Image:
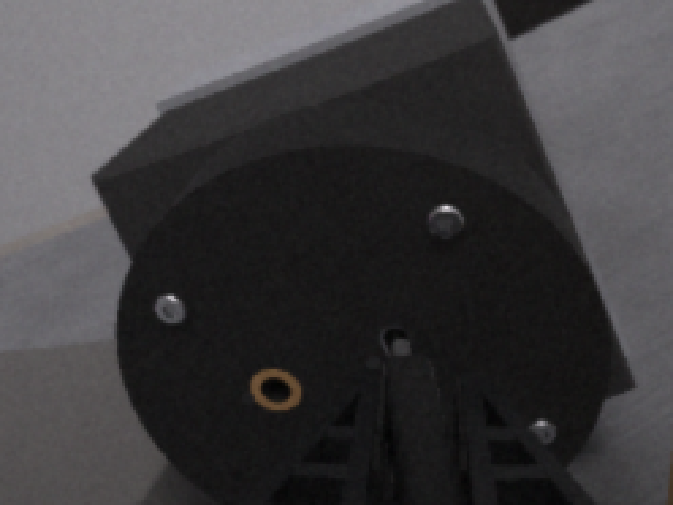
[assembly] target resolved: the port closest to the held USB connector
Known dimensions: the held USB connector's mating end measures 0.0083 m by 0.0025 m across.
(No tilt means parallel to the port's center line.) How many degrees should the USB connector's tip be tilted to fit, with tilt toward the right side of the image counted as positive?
7°

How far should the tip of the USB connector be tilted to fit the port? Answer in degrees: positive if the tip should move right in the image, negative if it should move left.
+7°

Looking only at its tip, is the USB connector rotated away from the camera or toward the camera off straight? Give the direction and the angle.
Toward the camera, 2°

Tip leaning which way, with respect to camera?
Toward the camera.

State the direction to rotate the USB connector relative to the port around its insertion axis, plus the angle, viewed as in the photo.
counterclockwise, 22°

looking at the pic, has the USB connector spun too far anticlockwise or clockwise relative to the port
clockwise
